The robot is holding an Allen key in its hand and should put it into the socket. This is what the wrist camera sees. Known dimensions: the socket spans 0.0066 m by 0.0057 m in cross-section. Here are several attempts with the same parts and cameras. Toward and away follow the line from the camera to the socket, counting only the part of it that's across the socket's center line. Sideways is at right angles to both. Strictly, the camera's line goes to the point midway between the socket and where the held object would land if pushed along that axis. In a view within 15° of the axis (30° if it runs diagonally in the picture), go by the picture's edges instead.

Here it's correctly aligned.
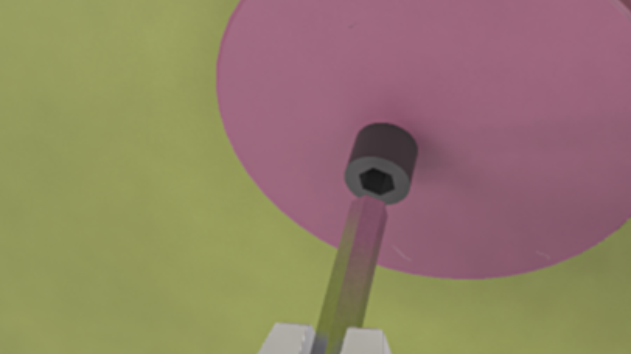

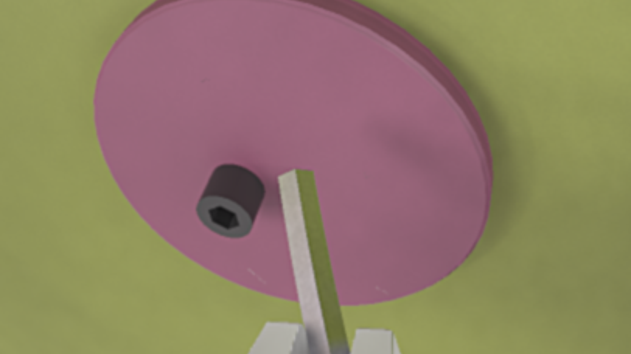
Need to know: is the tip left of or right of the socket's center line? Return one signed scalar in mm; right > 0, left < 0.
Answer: 8.7

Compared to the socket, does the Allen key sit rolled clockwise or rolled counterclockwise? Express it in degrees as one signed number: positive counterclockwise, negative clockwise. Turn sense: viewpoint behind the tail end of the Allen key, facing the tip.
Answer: -4

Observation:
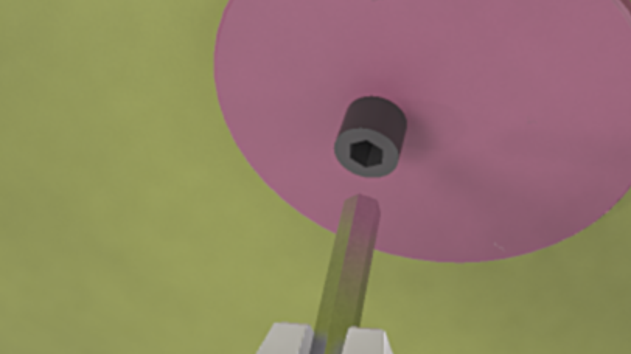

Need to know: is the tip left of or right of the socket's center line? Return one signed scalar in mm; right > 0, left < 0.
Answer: 1.9

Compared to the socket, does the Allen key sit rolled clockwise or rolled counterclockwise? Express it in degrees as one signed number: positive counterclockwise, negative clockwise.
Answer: 13

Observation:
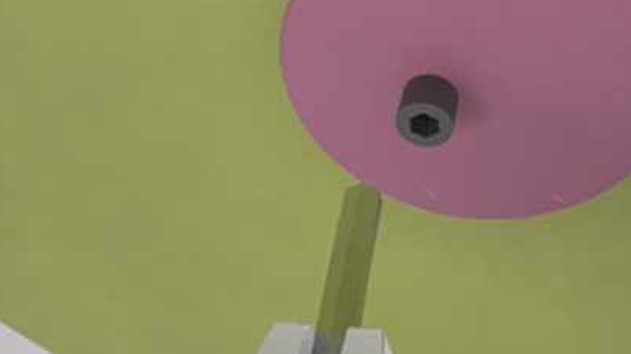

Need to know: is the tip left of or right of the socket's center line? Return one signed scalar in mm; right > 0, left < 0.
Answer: -7.2

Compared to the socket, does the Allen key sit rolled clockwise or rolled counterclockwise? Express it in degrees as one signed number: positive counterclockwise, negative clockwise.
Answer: 0

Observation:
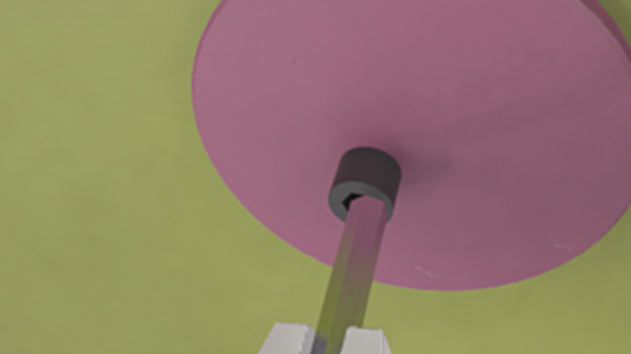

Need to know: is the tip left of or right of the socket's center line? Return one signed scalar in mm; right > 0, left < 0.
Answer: 1.6

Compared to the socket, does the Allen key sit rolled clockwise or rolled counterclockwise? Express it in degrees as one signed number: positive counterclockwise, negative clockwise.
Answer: -16

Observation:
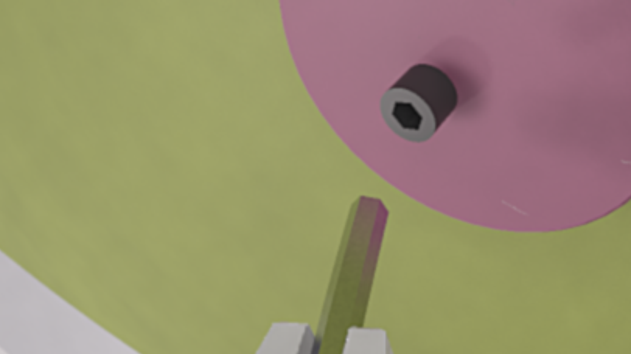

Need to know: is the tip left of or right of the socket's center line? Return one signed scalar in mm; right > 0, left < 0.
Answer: 5.4

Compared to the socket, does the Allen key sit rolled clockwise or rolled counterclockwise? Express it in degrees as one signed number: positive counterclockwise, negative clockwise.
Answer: -21

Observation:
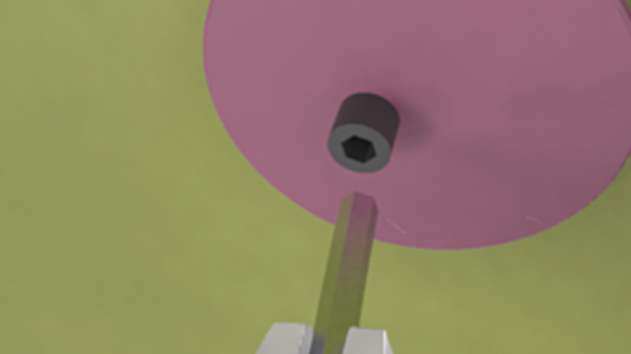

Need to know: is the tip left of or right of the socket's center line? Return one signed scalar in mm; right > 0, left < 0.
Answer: 2.7

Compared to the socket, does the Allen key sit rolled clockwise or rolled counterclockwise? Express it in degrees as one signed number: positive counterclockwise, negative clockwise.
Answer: -2

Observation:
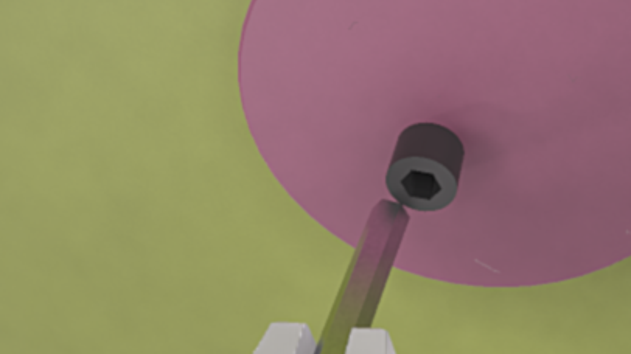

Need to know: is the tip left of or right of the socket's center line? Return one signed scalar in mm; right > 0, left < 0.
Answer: -3.3

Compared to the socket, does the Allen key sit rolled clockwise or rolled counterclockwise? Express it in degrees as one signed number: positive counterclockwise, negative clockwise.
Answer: 0
